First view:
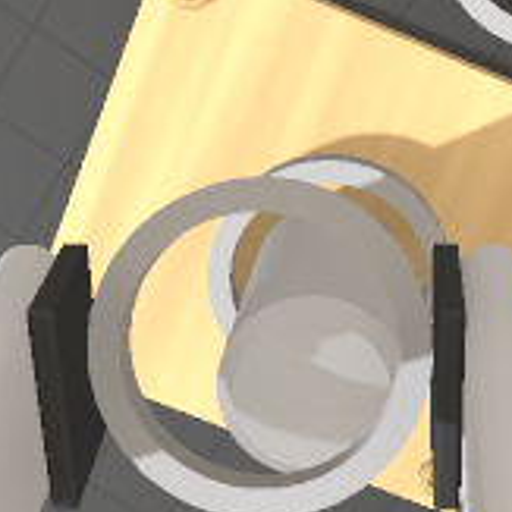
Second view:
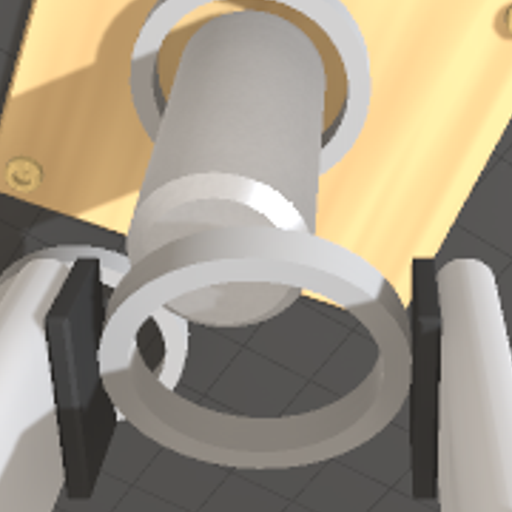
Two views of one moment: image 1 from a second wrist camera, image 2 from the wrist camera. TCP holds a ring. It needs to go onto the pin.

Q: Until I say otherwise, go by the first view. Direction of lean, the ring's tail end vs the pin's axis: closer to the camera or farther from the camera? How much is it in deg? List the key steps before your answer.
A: If it were straight, the ring would be seen about 20° from end-on
It's seen about 12° from end-on
Its tail end leans 20 - 12 = 8° closer to the camera, so its leading end points farther from the camera
So: closer, 8°
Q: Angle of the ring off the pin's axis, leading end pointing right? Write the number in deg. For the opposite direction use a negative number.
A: 3
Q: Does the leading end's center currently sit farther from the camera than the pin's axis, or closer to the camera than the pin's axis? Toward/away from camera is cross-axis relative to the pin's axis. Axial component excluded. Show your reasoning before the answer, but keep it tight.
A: The first view: leading end at (265, 342), pin at (312, 395)
The second view: leading end at (258, 338), pin at (218, 263)
Let g be the gap along the axis, d the offset away from the first view's camera, and s the offset to the right in the first view
s ≈ -5.9 mm
In the first view it looks -4.6 mm out along the axis: 0.37 g + 0.93 d + 0.05 s = -4.6
In the second view it looks 7.5 mm out along the axis: 0.57 g - 0.82 d + 0.01 s = 7.5
Solving: g = 4.2 mm, d = -6.3 mm
So: closer
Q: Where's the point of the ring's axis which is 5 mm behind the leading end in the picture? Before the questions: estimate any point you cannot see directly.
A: (259, 352)
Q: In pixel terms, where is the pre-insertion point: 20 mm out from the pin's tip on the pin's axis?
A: (300, 474)
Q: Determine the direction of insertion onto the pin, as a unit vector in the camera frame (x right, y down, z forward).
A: [0.00, -0.27, 0.96]
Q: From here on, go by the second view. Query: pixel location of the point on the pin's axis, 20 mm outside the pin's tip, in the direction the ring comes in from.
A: (197, 379)
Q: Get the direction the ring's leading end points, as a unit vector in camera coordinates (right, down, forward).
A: [-0.02, -0.69, 0.72]
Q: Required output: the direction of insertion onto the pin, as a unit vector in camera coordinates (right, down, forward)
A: [0.00, -0.58, 0.82]
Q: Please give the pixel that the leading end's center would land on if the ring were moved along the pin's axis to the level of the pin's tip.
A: (261, 316)
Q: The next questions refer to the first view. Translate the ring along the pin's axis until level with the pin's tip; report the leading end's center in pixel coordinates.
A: (269, 329)
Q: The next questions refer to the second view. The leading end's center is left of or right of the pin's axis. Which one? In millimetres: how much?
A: right, 5.7 mm
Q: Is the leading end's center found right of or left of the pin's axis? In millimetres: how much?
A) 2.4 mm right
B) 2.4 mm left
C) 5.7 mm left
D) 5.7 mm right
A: D
